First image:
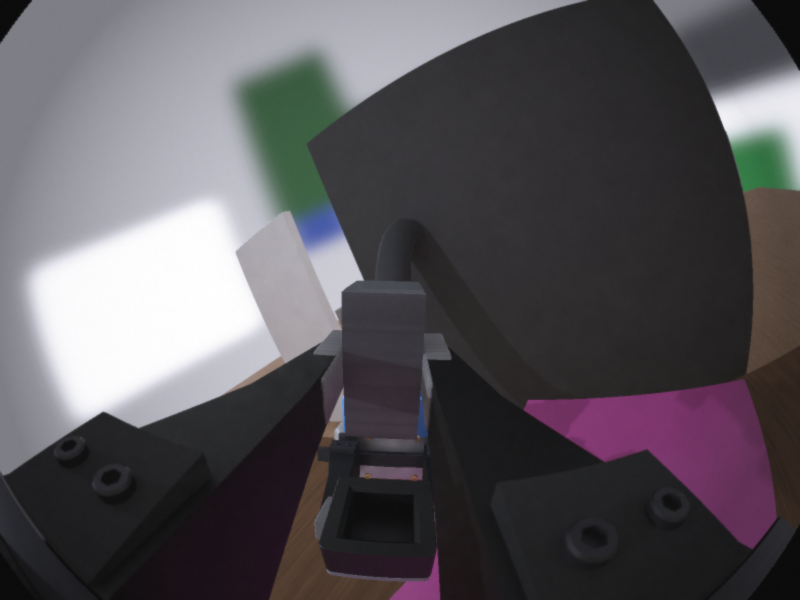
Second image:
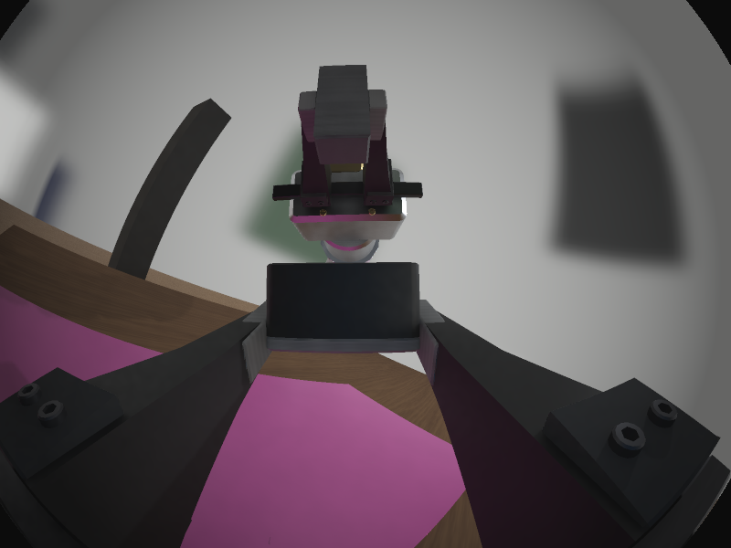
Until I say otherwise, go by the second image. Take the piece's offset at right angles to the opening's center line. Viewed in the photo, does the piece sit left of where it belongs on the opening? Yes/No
Yes
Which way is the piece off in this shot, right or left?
It's off to the left.
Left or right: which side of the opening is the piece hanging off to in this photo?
left
